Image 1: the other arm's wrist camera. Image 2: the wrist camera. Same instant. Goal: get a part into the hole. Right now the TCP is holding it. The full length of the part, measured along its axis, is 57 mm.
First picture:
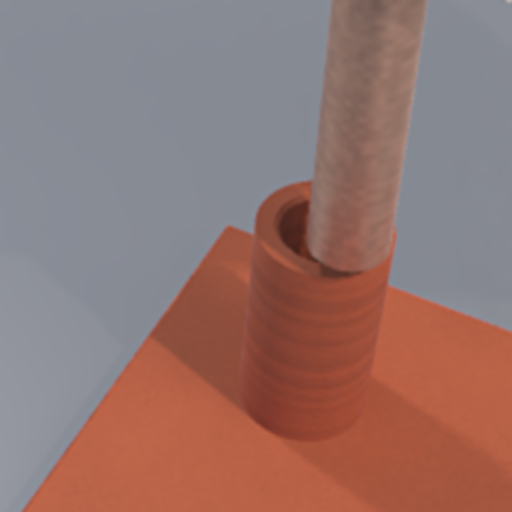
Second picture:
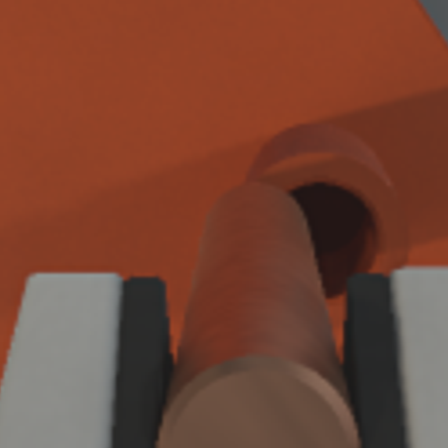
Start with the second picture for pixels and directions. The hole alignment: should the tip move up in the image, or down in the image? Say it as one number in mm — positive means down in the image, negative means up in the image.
1.1
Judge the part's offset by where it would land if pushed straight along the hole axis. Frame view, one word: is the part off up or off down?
up
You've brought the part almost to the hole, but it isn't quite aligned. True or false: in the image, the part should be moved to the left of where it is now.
False
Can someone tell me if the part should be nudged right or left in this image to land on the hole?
It should be nudged right.
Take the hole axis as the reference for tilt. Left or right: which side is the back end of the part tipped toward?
Right
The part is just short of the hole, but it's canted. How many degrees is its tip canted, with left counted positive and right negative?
+2°
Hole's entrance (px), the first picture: x=325, y=227
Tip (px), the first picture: x=348, y=245
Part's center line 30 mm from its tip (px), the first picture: x=376, y=20
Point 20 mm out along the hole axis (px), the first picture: x=345, y=90
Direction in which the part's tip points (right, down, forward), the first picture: [-0.01, 0.78, 0.62]
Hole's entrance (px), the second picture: x=319, y=242
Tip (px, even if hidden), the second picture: x=255, y=234
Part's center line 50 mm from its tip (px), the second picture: x=257, y=411
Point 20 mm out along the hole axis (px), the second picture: x=324, y=291
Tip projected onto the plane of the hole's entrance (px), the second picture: x=256, y=229
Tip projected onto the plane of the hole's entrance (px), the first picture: x=345, y=262
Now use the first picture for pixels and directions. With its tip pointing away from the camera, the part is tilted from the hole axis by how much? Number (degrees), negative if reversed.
-2
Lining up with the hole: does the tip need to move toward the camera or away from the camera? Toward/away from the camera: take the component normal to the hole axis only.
Away
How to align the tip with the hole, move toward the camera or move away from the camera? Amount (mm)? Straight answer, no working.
Away, 5.1 mm
